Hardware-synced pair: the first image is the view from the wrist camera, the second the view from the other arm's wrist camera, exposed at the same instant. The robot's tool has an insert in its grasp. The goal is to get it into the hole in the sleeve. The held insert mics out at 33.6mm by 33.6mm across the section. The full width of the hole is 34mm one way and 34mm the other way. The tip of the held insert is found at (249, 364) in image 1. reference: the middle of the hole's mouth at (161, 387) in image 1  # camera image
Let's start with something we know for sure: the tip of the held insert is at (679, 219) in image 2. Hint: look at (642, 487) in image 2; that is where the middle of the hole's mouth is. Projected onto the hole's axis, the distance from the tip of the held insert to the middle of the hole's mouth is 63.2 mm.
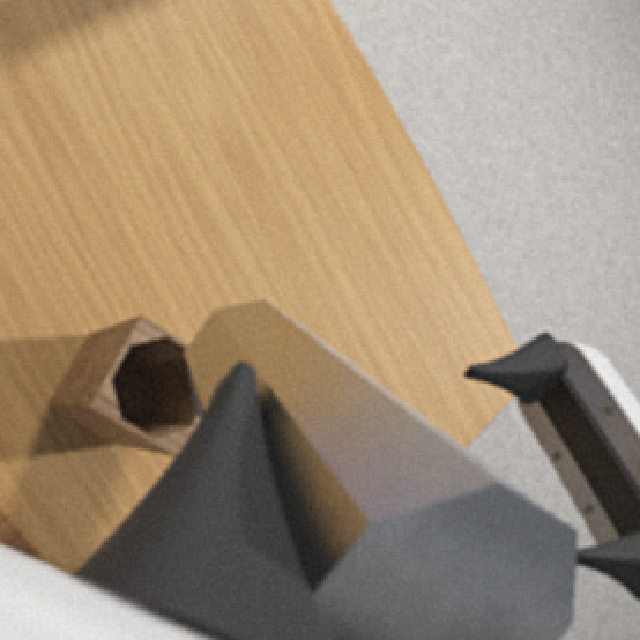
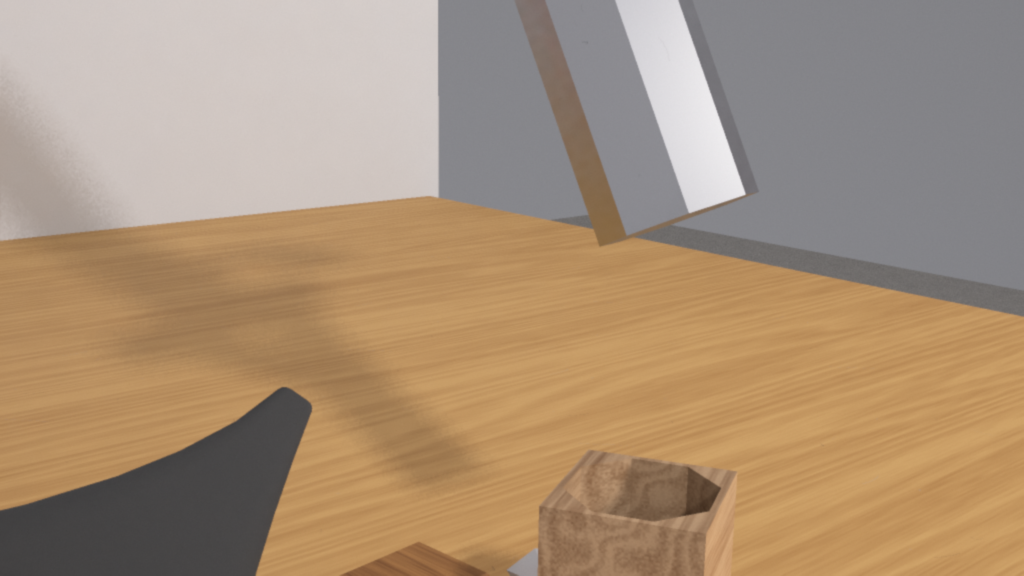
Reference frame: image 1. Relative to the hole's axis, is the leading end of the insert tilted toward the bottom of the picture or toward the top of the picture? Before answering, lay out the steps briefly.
Leading end at (249, 364)
50 mm back along its center line: (292, 424)
If it were straight, that would be at (359, 348)
The difference has a component of 66.4 px toward the bottom of the picture
At about 4.86 px/mm, that's 66.4 / 4.86 = 13.7 mm
Its rear end leans asin(13.7 / 50) = 16° that way, so its leading end points toward the top of the picture
Final answer: Up
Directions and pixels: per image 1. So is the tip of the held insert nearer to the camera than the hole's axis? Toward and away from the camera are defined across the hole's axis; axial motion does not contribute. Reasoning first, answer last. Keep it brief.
Image 1: leading end at (249, 364), hole at (161, 387)
Image 2: leading end at (679, 219), hole at (642, 487)
Let g be the gap along the axis, d the offset away from image 1's camera, and s the offset downward in image 1
s ≈ -4.6 mm
In image 1 it looks 24.2 mm out along the axis: 0.34 g + 0.94 d + 0.03 s = 24.2
In image 2 it looks 57.8 mm out along the axis: 0.92 g - 0.36 d - 0.14 s = 57.8
Solving: g = 63.3 mm, d = 3.0 mm
Final answer: No
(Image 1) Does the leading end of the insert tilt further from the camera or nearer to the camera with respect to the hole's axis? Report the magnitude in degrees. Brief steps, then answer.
Leading end at (249, 364)
50 mm back along its center line: (292, 424)
If it were straight, that would be at (359, 348)
The difference has a component of 62.9 px nearer to the camera
At about 4.1 px/mm, that's 62.9 / 4.1 = 15.3 mm
Its rear end leans asin(15.3 / 50) = 18° that way, so its leading end points further from the camera
Final answer: Further, 18°
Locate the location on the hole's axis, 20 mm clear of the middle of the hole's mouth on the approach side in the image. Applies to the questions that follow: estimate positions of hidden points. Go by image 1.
(181, 385)
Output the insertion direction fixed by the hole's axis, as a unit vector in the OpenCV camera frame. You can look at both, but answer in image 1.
[-0.43, 0.26, 0.87]
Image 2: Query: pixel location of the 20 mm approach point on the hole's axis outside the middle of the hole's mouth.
(645, 405)
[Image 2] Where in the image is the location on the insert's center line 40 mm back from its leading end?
(618, 45)
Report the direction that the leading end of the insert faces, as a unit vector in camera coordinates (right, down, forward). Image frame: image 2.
[0.33, 0.95, -0.01]
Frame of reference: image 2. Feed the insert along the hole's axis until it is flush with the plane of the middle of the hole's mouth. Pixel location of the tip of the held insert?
(665, 491)
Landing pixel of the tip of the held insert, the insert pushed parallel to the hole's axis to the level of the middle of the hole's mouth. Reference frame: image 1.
(168, 373)
